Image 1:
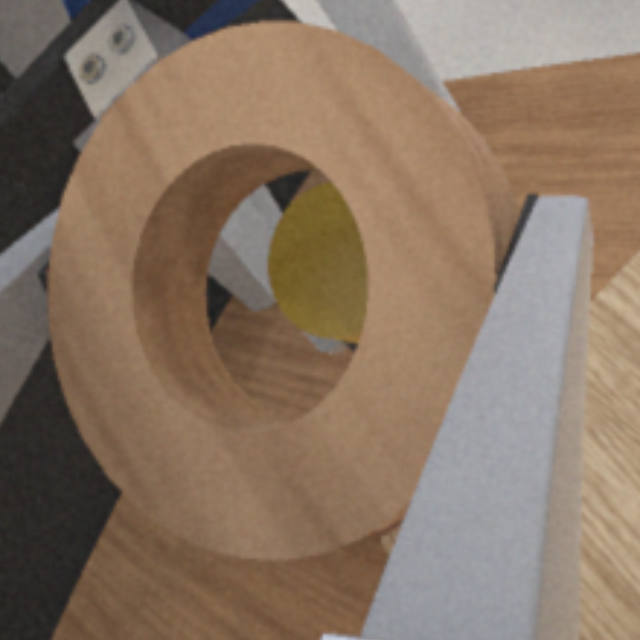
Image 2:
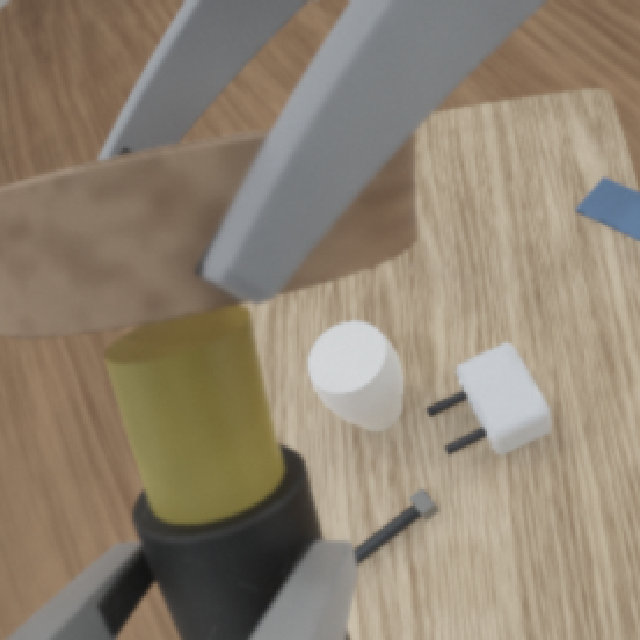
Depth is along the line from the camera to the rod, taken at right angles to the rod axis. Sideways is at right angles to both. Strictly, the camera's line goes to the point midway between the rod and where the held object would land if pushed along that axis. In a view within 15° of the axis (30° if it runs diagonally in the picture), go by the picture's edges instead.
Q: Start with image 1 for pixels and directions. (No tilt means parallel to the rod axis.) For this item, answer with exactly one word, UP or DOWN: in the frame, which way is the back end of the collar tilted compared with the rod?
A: DOWN
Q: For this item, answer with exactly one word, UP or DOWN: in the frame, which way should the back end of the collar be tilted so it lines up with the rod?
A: UP
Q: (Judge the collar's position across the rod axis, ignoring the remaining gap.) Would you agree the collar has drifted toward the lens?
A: Yes
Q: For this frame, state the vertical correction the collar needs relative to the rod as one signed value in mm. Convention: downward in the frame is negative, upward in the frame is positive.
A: +5 mm
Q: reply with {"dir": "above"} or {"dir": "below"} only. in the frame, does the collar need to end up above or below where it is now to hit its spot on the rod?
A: {"dir": "above"}
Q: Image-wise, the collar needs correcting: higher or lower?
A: Higher
